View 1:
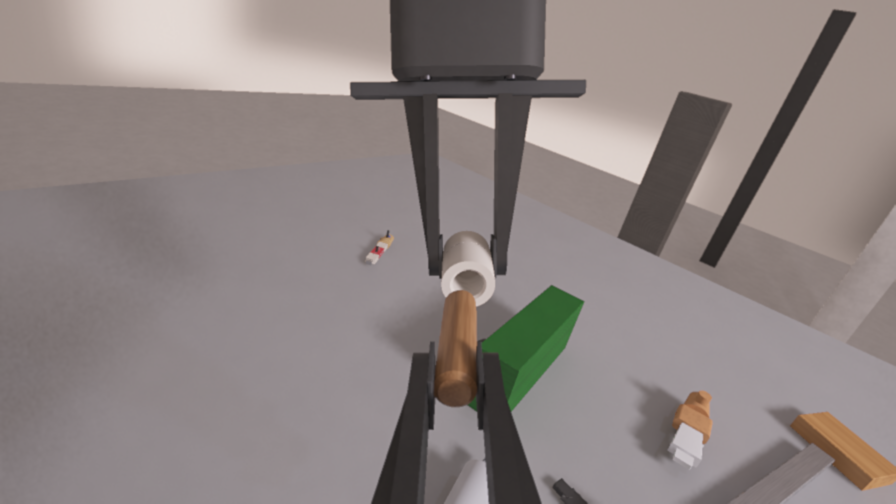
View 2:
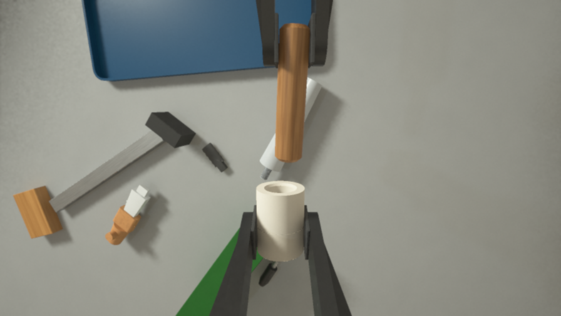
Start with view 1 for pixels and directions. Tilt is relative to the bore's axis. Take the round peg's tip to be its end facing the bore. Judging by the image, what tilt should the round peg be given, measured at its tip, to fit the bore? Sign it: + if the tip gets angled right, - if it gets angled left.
-2.1°
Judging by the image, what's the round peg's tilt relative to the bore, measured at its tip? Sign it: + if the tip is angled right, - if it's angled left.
2.1°
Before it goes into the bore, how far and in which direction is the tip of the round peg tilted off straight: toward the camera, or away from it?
6.7° away from the camera
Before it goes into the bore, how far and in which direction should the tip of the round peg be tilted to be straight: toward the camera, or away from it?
6.7° toward the camera
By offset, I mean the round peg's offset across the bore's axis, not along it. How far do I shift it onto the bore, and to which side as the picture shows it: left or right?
3 mm to the right
